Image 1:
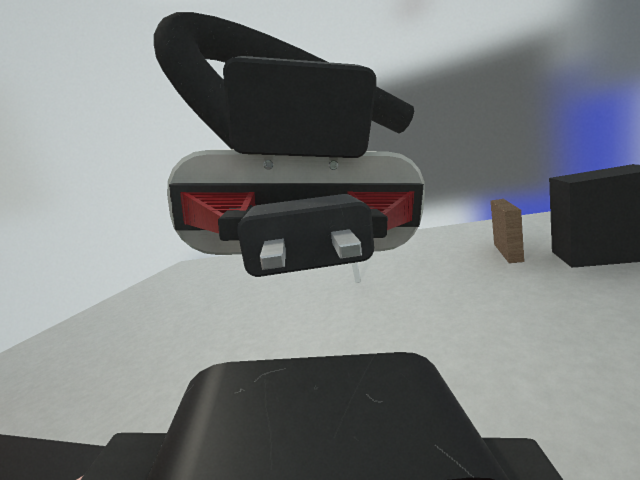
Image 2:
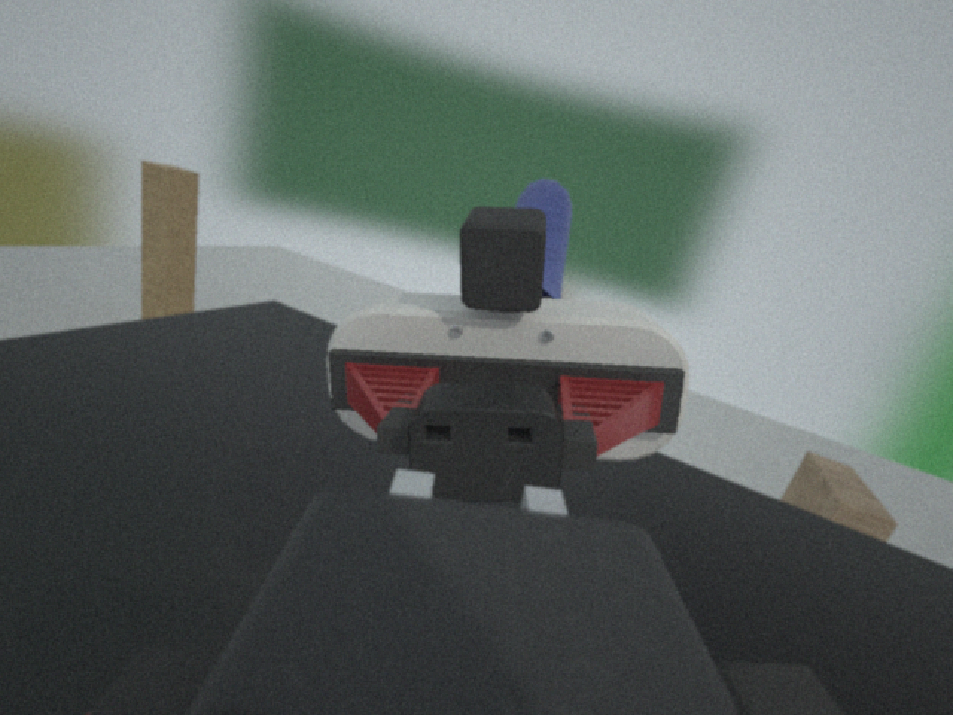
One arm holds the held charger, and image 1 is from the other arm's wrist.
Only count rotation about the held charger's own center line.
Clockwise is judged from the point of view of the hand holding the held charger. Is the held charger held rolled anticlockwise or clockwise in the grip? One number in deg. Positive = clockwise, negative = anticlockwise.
7.0
